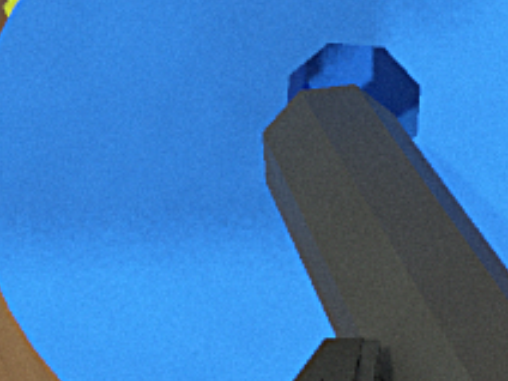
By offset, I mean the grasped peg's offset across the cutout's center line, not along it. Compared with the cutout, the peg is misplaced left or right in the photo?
Left
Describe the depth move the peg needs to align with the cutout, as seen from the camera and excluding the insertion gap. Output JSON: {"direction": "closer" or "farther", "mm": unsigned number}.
{"direction": "closer", "mm": 1.1}
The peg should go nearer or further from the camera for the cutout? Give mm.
Nearer, 1.1 mm.
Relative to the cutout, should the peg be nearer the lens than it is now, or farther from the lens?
Nearer
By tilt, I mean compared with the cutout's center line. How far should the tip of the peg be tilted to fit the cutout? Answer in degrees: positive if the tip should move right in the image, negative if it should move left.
+20°
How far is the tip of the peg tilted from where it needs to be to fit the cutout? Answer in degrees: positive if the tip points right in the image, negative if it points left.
-20°
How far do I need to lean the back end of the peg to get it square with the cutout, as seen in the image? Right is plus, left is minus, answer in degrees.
-20°
